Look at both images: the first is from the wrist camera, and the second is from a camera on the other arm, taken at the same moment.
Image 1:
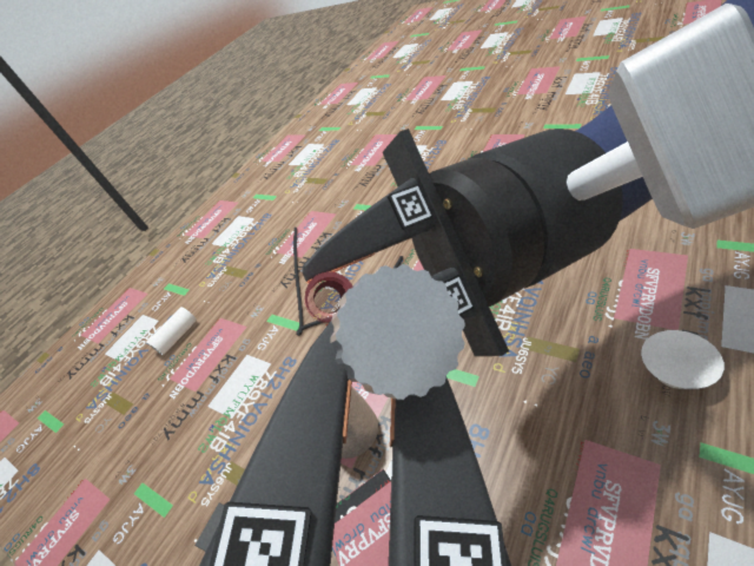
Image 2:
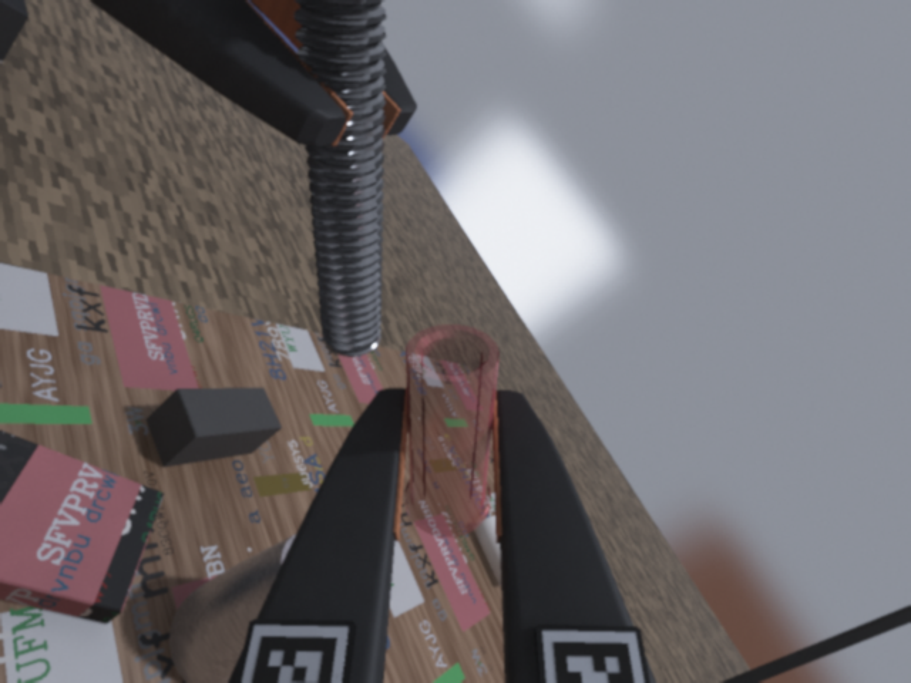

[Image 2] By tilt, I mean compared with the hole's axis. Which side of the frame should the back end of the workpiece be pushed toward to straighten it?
Left
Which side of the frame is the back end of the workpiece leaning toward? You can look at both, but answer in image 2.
Right
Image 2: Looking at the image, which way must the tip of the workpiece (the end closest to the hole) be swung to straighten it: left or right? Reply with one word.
right
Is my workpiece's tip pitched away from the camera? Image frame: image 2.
Yes.
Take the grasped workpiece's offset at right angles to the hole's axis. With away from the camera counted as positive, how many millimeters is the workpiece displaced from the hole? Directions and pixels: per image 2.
4.5 mm
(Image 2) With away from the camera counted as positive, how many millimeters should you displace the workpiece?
-4.5 mm
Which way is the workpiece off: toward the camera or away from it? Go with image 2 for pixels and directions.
Away from the camera, 4.5 mm.
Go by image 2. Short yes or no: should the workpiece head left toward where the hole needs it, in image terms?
No
